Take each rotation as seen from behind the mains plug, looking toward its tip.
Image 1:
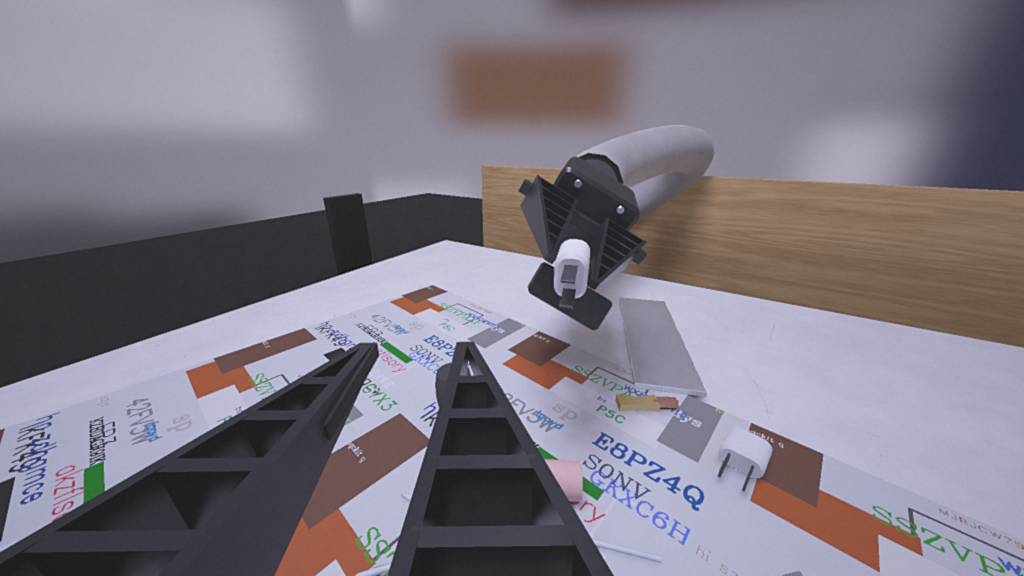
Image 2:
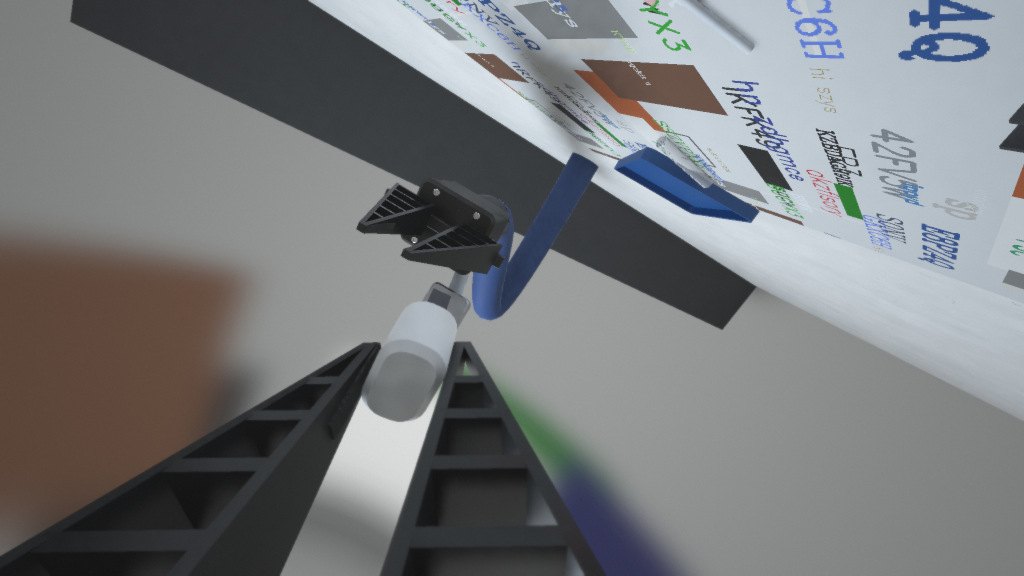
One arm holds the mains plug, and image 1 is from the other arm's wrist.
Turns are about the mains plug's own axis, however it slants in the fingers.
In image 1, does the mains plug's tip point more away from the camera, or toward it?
Toward
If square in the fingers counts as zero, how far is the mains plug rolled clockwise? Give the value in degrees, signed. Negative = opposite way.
28.9
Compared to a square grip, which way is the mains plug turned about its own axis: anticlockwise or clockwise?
Clockwise
